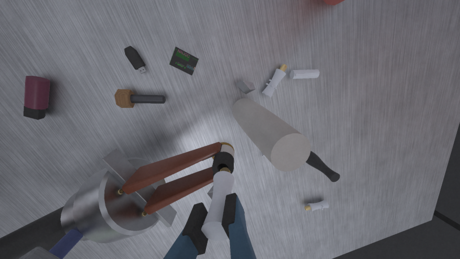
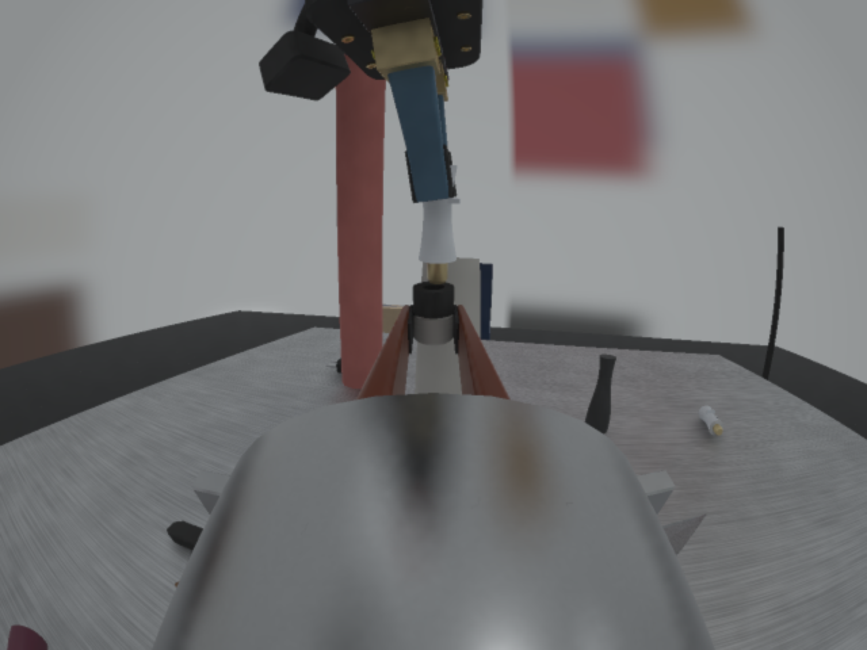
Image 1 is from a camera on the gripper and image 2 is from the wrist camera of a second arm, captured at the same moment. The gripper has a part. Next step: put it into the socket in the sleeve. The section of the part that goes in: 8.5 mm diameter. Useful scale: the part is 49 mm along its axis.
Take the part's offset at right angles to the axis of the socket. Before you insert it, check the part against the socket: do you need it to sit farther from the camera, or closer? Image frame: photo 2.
Closer

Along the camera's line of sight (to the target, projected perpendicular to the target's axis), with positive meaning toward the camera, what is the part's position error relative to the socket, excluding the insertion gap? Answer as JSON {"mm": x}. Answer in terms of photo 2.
{"mm": -1.4}

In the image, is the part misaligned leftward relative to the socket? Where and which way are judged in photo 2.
No

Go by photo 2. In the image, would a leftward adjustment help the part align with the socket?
Yes
